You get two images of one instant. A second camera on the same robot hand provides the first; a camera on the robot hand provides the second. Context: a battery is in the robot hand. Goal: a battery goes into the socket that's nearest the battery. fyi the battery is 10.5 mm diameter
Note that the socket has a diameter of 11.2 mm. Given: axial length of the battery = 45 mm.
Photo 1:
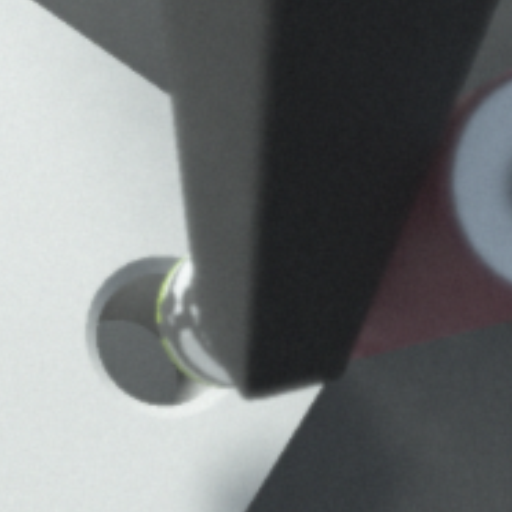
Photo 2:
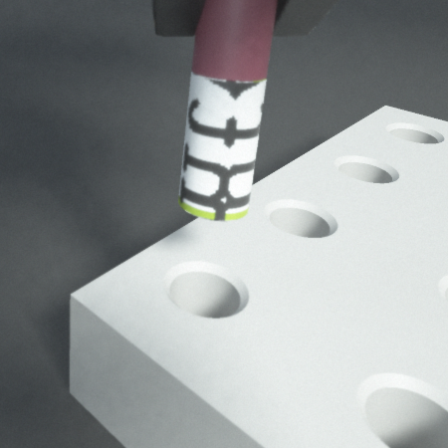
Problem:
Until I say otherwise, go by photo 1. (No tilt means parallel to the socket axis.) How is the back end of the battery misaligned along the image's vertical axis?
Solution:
Tilted down
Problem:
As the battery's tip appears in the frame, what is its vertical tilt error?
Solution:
Tip tilted up
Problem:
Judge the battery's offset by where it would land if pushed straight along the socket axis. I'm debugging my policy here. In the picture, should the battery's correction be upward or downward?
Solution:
Upward
